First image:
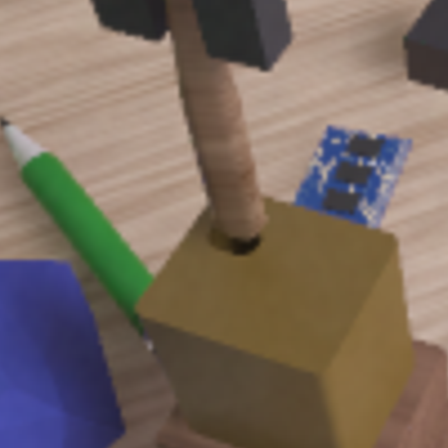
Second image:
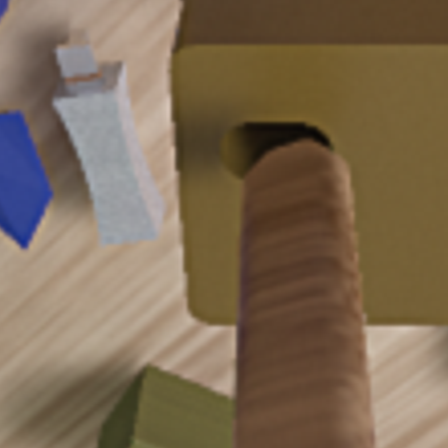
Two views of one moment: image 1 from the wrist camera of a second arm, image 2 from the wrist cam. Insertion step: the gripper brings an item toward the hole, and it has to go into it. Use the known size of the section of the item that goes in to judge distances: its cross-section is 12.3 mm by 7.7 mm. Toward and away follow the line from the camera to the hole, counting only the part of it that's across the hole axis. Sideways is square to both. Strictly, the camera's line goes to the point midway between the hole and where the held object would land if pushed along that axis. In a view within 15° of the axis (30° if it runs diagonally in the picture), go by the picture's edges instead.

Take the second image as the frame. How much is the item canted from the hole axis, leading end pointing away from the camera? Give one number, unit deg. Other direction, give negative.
0.3
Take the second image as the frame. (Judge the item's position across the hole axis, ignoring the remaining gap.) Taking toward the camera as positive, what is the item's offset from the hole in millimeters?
1 mm
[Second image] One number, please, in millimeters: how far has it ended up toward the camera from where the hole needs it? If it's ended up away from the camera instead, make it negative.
+1 mm
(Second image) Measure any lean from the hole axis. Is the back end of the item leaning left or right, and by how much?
Right, 2.5°
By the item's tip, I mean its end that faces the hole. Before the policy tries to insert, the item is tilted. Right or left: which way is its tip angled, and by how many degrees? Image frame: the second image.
Left, 2.5 degrees
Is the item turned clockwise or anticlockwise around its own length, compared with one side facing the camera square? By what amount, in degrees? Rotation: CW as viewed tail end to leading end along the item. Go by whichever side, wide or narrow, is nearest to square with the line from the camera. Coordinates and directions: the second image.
Anticlockwise, 18.3 degrees
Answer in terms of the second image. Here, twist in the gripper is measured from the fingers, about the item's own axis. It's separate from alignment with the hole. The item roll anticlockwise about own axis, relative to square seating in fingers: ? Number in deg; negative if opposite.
19.0
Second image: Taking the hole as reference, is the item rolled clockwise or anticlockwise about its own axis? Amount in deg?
Anticlockwise, 19.0 degrees
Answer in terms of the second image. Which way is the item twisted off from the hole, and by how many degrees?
Counterclockwise, 19.0°
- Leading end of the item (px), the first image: [242, 230]
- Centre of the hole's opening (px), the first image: [234, 238]
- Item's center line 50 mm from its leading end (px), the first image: [204, 76]
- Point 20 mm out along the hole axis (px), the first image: [217, 182]
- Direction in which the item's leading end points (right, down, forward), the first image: [-0.02, 0.60, 0.80]
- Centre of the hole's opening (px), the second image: [276, 152]
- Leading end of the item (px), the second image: [294, 160]
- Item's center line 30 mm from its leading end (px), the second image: [301, 361]
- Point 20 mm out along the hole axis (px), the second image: [268, 272]
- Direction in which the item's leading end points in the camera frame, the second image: [-0.04, -0.49, 0.87]
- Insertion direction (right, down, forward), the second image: [0.00, -0.49, 0.87]
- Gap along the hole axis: 3 mm
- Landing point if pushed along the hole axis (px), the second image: [295, 146]
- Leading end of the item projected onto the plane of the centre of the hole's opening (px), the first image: [244, 238]
